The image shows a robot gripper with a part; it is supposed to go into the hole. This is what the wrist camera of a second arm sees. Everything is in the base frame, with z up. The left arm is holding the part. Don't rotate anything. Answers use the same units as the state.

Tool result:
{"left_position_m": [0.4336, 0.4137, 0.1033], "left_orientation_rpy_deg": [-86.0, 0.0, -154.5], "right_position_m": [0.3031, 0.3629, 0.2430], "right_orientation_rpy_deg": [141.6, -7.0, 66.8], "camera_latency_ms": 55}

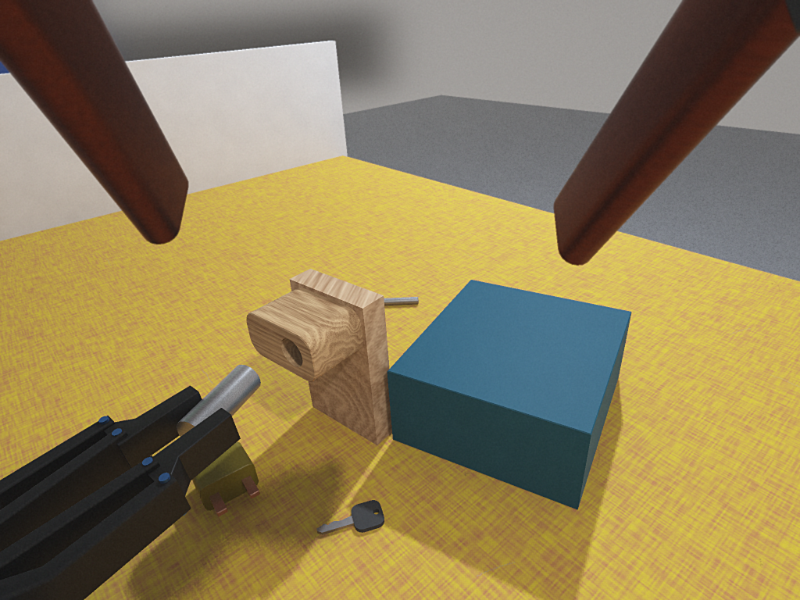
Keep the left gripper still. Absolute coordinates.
[0.4336, 0.4137, 0.1033]
